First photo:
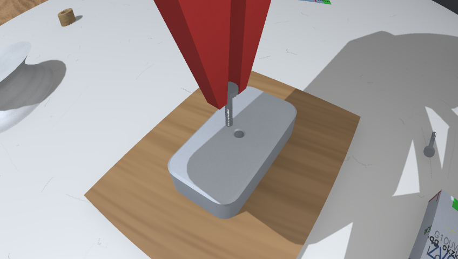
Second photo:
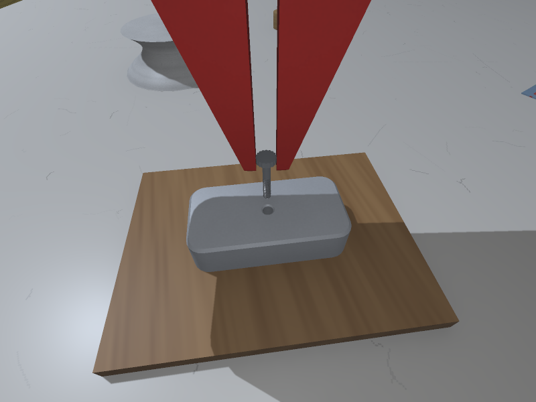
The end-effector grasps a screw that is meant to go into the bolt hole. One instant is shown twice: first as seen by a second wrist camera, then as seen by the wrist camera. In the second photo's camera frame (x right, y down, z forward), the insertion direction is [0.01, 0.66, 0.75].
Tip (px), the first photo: (229,124)
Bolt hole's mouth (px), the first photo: (239,133)
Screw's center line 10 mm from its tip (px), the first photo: (228,107)
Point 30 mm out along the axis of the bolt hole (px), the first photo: (240,74)
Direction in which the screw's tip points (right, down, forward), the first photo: [0.01, 0.66, 0.75]
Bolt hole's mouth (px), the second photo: (267,209)
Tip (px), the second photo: (267,196)
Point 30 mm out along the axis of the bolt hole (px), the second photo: (266,146)
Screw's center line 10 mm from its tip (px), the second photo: (266,177)
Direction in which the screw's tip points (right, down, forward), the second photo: [0.01, 0.66, 0.75]
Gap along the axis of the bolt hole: 2 mm
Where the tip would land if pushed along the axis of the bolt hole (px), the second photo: (267,199)
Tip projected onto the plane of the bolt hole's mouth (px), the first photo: (229,127)
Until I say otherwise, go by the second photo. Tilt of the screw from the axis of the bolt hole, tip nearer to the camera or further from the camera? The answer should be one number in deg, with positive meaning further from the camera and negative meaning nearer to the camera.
0
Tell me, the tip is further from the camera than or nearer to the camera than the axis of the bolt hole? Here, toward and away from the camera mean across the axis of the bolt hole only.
Further
